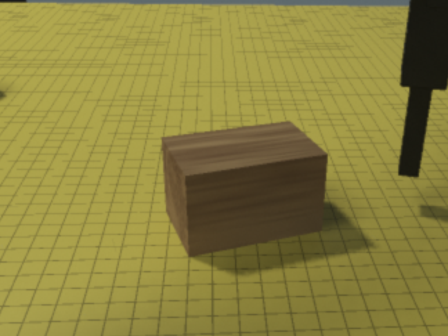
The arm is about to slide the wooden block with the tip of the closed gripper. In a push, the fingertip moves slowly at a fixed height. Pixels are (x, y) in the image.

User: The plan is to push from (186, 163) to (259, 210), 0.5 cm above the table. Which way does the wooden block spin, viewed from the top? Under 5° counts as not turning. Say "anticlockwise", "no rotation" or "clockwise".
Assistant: clockwise
